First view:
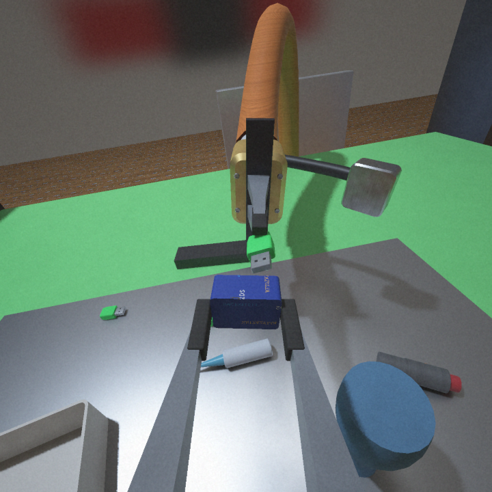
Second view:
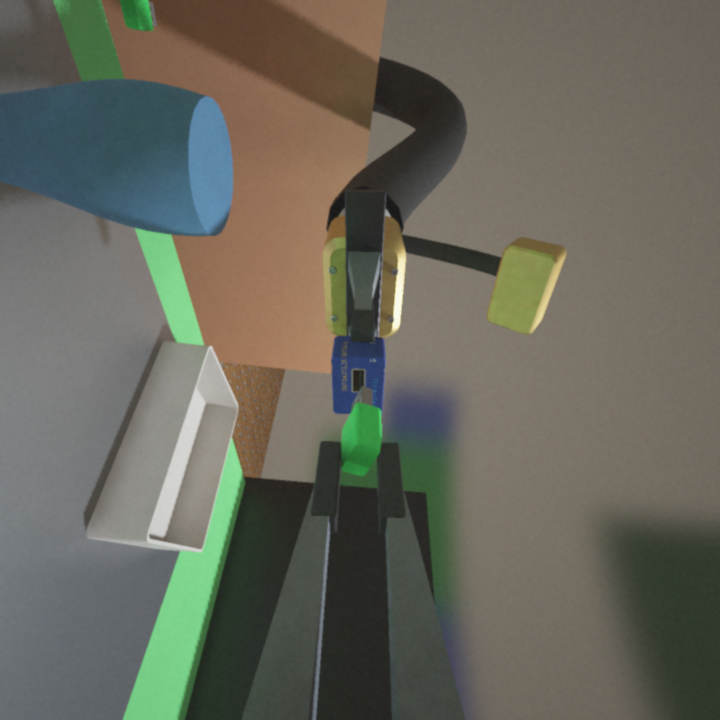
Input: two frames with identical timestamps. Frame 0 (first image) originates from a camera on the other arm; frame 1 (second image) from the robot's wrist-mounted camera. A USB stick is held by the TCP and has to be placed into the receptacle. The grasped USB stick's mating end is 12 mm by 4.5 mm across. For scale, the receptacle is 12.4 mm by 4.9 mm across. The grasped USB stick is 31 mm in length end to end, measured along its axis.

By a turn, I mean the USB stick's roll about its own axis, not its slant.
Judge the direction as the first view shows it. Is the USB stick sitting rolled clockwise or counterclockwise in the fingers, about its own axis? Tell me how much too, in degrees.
Counterclockwise, 21°

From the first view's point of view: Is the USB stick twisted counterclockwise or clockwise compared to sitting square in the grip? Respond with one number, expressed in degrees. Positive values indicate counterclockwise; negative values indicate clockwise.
21

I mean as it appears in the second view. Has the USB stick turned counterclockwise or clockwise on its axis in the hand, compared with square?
Clockwise
